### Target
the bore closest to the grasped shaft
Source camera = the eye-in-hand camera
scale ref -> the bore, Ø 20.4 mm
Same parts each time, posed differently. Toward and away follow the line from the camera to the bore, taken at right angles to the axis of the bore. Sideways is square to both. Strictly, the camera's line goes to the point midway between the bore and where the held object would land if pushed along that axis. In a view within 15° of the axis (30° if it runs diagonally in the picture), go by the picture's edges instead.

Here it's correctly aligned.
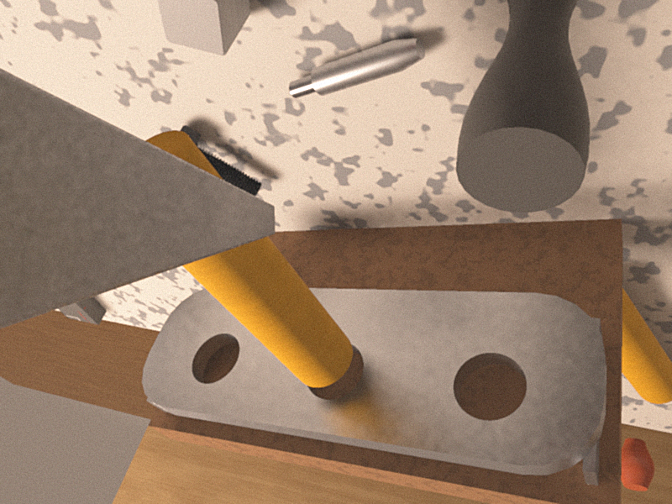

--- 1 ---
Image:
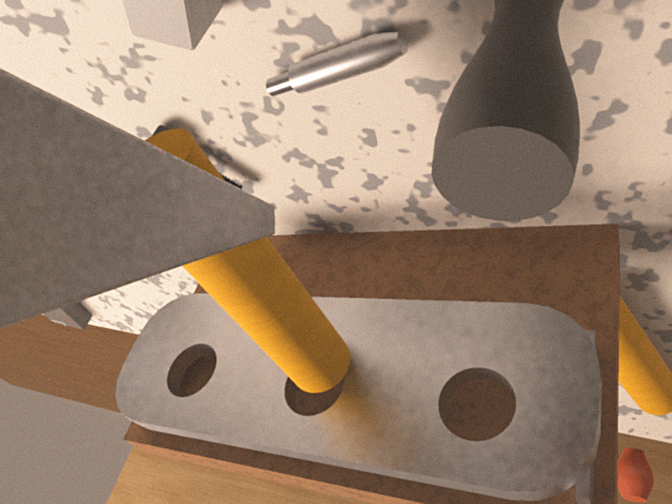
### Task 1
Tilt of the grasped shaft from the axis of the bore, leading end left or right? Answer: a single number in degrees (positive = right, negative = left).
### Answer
-2
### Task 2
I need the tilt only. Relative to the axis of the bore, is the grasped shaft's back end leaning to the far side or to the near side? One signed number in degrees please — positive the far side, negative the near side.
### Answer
1
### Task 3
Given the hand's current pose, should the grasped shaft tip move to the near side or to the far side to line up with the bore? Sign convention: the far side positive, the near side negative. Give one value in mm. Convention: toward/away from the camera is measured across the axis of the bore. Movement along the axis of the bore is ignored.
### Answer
-3
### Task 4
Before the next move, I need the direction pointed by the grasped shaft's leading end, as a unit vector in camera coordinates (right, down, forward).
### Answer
[0.38, 0.61, 0.69]

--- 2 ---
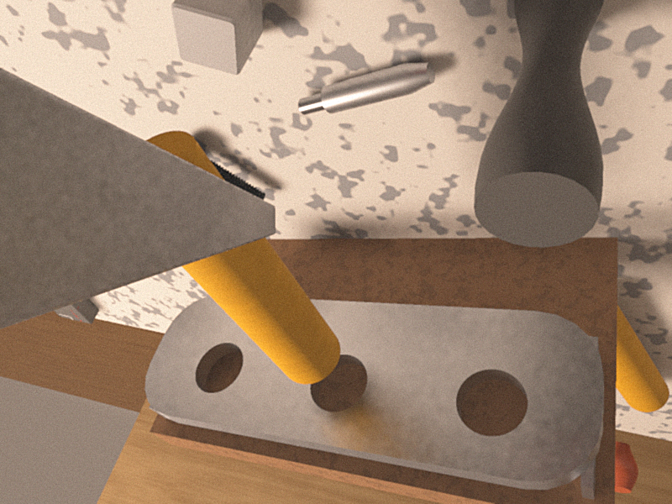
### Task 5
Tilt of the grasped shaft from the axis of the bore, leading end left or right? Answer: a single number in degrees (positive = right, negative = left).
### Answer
-1
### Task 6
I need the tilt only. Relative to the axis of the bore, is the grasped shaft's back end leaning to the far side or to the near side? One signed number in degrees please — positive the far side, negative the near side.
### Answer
-2
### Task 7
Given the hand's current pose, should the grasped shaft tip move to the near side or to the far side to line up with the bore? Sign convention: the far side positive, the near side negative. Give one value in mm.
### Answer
-5
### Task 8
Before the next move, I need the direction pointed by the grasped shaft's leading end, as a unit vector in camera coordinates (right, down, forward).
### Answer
[0.34, 0.58, 0.74]

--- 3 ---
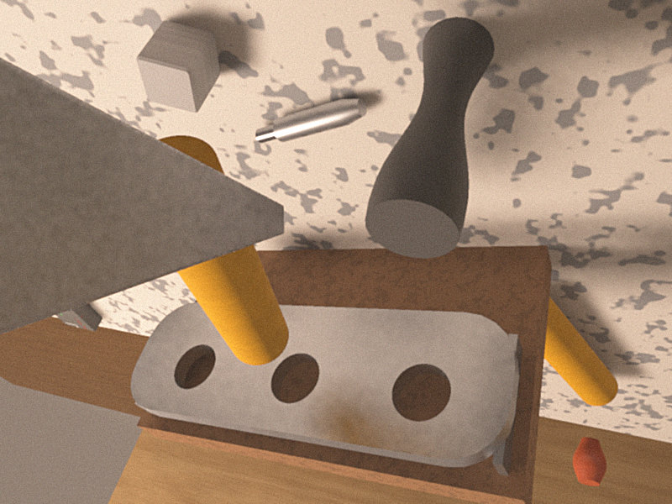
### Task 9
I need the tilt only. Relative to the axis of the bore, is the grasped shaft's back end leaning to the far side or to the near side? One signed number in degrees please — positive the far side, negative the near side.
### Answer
-19
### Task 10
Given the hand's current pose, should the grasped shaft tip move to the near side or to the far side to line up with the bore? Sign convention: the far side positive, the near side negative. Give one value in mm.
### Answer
2
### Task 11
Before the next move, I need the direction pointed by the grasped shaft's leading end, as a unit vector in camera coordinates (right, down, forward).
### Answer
[0.09, 0.51, 0.86]

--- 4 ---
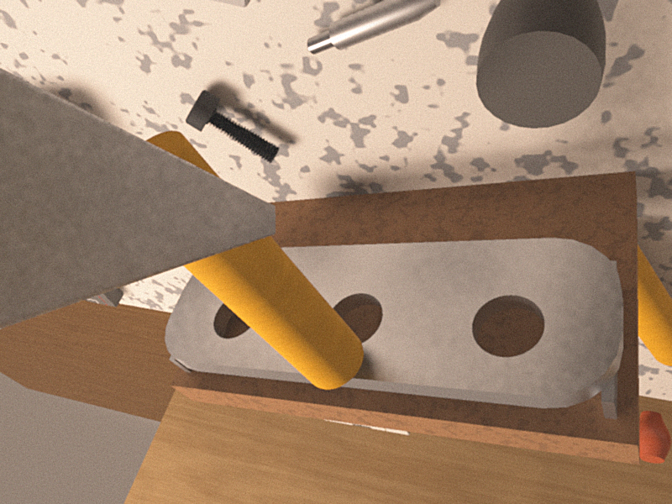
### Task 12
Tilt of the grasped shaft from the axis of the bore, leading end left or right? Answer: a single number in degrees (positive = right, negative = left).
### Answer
1
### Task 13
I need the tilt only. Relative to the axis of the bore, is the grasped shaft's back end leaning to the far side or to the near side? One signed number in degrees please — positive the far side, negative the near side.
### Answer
2
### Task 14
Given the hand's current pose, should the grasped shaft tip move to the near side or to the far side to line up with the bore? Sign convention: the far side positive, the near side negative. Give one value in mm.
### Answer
11
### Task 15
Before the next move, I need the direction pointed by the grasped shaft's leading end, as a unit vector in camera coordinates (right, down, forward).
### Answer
[0.45, 0.59, 0.67]

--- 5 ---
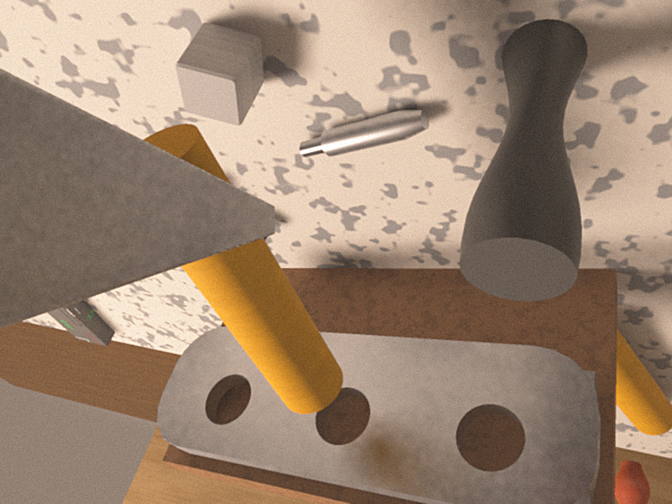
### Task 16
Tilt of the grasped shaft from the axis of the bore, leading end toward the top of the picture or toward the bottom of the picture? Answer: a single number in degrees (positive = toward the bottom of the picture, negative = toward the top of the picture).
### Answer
7
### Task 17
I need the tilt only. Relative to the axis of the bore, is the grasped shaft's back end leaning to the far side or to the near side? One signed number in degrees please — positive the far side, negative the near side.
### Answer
5
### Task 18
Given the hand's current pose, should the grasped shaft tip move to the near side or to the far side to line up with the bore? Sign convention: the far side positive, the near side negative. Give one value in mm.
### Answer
3
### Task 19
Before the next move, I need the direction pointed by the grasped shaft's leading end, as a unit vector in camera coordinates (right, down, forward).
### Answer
[0.35, 0.70, 0.62]

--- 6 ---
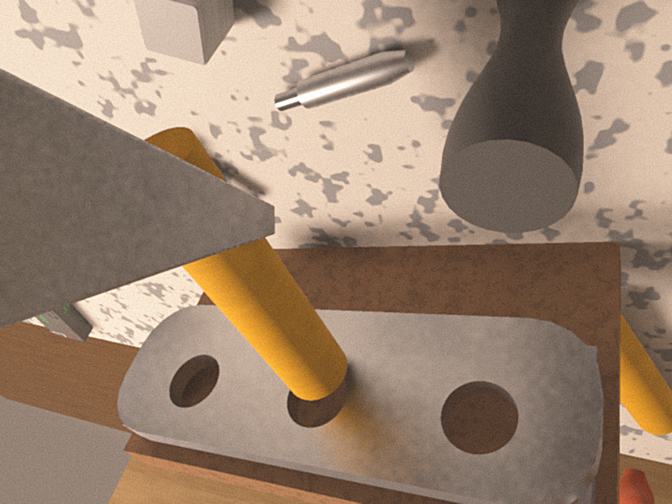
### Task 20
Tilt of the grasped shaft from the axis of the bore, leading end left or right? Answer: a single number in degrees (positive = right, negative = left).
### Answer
-2
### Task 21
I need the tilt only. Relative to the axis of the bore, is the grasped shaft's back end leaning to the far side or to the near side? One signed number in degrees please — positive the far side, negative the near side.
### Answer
1
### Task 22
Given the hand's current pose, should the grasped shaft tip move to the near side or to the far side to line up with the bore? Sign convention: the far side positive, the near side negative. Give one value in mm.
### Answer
-4
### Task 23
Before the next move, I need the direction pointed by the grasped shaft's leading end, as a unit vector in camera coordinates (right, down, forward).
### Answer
[0.37, 0.65, 0.67]

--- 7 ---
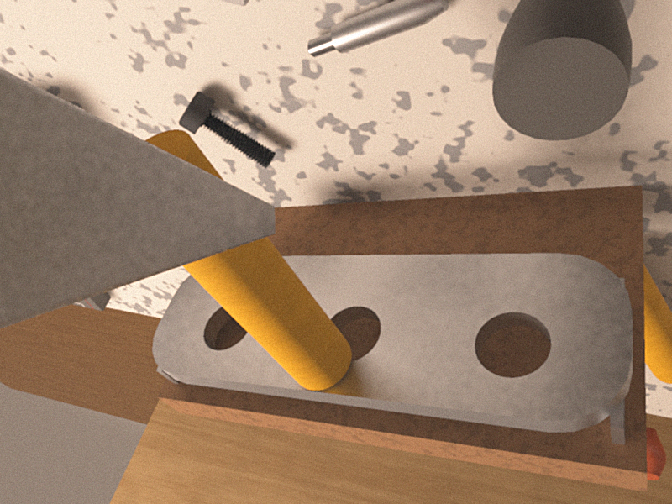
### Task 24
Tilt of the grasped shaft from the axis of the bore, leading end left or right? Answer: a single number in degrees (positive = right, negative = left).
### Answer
0
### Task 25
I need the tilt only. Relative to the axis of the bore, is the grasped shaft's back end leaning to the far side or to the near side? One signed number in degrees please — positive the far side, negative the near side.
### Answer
0
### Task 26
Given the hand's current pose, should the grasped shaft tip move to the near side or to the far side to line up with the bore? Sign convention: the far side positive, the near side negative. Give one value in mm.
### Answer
2
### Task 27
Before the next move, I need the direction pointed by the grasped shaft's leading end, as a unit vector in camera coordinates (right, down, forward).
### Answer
[0.39, 0.60, 0.70]
